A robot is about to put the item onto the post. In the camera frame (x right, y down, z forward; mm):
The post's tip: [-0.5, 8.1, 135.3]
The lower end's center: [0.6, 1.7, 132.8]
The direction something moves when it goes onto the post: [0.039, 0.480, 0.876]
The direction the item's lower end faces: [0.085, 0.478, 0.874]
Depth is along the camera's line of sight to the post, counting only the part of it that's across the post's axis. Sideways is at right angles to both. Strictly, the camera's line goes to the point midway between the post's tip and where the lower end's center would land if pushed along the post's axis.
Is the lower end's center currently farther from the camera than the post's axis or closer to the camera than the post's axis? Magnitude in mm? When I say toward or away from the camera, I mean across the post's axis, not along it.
farther, 4.3 mm

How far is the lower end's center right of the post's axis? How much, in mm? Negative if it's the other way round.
1.7

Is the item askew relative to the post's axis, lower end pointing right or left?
right
